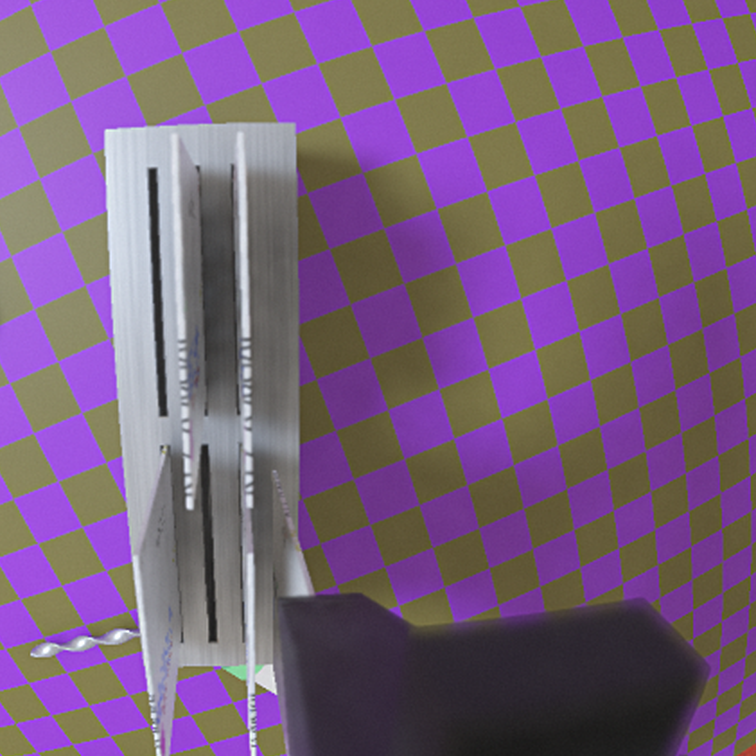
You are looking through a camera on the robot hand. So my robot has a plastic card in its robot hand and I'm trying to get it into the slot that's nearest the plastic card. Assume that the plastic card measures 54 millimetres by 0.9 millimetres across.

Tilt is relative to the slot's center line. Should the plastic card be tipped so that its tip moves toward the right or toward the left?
Its tip should move toward the right.
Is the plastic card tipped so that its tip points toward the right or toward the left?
Its tip points toward the left.
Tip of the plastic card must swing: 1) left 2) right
2
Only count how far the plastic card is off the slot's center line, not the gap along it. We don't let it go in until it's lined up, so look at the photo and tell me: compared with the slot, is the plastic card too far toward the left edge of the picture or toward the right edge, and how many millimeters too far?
Toward the right edge, 15.5 mm
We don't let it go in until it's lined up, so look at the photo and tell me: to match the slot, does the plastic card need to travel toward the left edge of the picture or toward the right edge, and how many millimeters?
Toward the left edge, 15.5 mm
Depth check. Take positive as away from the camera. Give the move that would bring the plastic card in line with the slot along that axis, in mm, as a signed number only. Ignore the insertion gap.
-3.6
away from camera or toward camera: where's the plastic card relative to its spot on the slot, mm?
away from camera, 3.6 mm
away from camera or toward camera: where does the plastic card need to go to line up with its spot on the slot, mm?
toward camera, 3.6 mm
